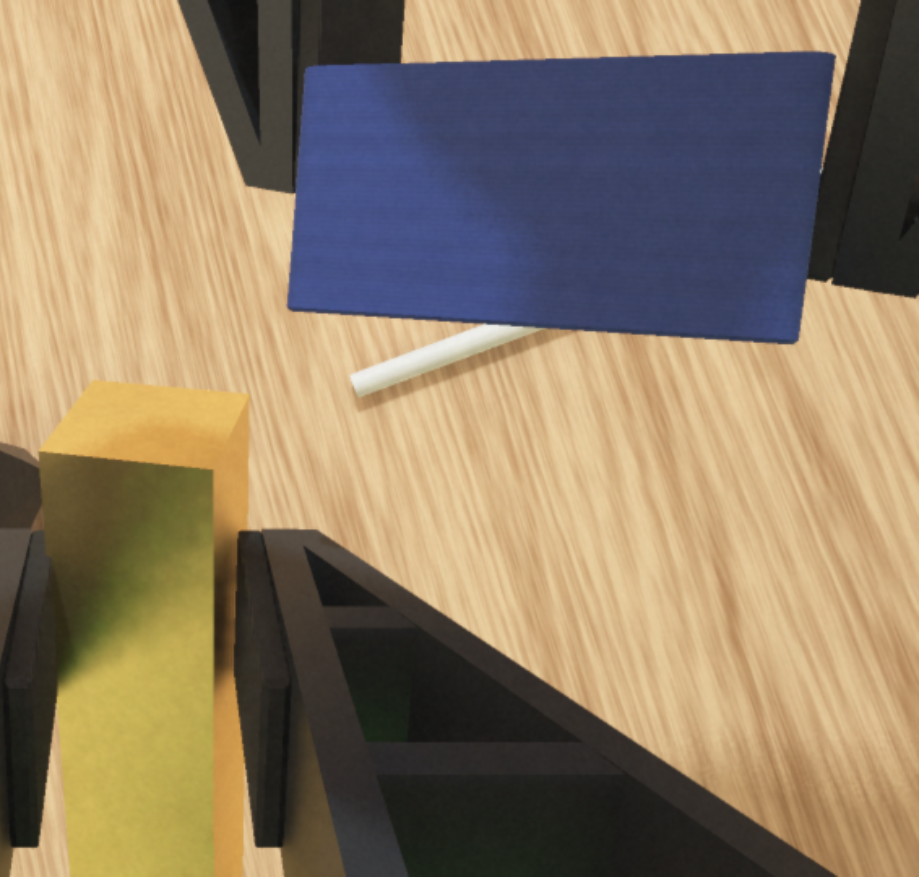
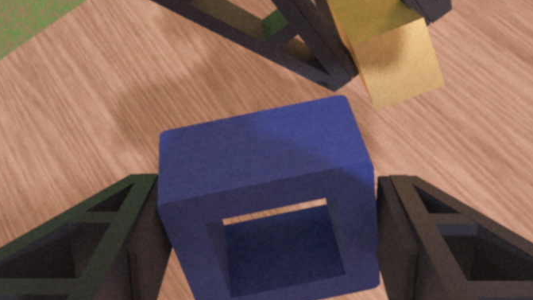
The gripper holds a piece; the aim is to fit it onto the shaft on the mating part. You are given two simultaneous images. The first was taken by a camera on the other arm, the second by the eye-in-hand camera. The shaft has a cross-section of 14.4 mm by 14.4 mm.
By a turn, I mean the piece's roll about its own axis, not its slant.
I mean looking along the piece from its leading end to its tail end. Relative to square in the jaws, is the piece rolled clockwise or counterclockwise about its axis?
Clockwise
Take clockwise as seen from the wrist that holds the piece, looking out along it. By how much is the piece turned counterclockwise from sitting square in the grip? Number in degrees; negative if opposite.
9
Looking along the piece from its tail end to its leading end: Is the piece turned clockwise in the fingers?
No
